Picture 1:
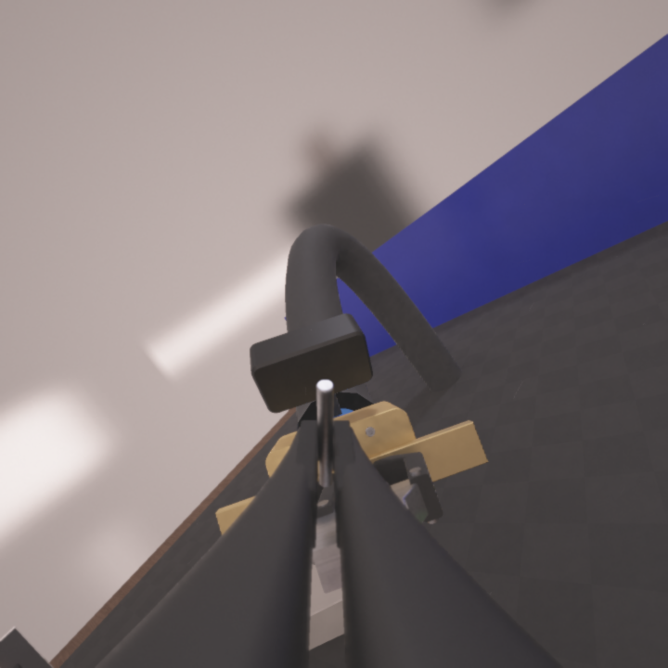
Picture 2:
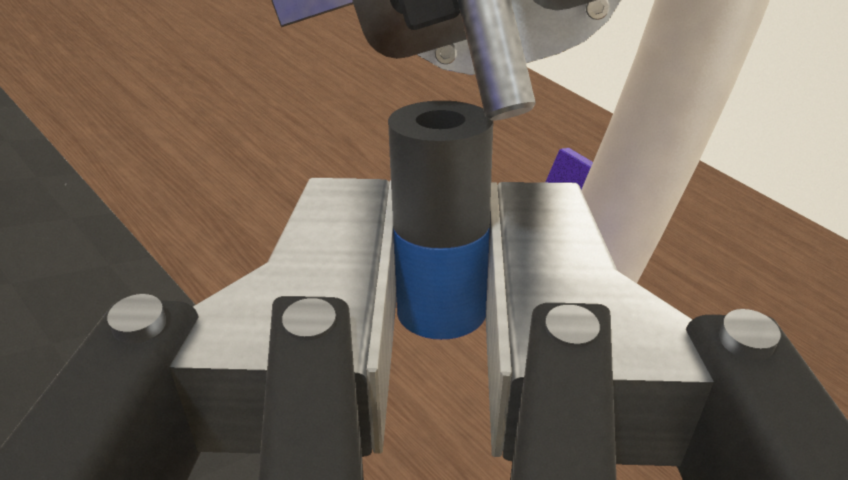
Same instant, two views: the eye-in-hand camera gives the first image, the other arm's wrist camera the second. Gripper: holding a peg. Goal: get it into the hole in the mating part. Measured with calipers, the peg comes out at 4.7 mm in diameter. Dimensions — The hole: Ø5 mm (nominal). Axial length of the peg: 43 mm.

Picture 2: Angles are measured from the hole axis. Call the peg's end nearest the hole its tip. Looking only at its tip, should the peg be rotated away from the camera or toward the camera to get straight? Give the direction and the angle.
Away from the camera, 32°
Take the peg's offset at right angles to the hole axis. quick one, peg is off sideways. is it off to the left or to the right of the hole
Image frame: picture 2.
to the right
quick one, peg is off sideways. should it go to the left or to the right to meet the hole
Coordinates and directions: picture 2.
to the left
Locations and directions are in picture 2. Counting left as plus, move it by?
6.7 mm
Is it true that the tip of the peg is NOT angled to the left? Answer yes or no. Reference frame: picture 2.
yes
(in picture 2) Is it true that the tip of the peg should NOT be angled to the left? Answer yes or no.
no
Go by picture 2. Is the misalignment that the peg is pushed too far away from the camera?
No
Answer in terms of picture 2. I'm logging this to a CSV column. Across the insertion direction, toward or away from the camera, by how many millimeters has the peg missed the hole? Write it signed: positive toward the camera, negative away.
5.2
